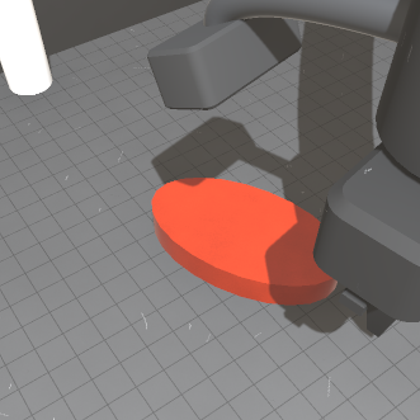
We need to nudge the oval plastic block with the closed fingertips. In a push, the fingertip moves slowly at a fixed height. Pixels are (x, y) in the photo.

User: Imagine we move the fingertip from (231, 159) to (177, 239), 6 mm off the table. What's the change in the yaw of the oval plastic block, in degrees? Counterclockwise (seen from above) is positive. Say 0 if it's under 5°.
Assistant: 39
